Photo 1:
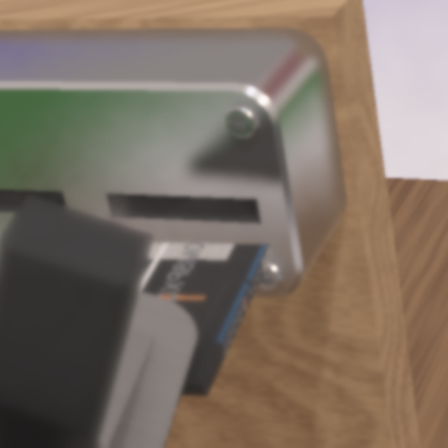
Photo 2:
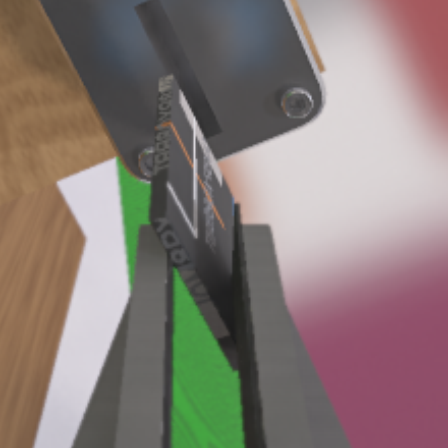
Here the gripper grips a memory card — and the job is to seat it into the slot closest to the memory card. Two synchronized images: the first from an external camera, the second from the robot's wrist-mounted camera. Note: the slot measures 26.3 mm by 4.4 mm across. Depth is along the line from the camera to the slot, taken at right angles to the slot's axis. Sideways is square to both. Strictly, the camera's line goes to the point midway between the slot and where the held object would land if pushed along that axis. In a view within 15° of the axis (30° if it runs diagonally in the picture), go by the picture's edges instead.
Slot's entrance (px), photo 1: [182, 208]
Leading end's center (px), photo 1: [193, 248]
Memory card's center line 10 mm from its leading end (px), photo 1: [171, 287]
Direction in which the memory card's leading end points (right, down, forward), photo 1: [0.21, -0.42, 0.88]
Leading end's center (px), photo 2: [198, 139]
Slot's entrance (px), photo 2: [179, 71]
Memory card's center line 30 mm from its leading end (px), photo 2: [201, 284]
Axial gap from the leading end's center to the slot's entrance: 12 mm
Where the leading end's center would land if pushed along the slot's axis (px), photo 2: [196, 107]
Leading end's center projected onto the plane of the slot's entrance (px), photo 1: [224, 210]
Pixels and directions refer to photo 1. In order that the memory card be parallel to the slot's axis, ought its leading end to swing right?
Yes
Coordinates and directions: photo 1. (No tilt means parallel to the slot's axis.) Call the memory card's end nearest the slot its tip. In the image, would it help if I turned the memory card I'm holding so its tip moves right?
Yes
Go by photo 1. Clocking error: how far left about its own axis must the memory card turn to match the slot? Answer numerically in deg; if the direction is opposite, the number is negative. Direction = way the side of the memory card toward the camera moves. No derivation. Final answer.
0.8
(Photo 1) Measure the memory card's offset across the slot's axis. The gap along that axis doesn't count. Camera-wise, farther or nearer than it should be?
Nearer
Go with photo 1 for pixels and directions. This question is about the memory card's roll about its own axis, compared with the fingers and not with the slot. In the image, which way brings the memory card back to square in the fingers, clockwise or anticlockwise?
clockwise
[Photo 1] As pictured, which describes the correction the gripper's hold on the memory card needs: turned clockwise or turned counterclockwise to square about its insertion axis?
It needs to be turned clockwise.
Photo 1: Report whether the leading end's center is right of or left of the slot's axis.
Right
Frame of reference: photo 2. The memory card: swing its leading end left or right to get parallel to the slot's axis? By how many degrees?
Left, 0.8°
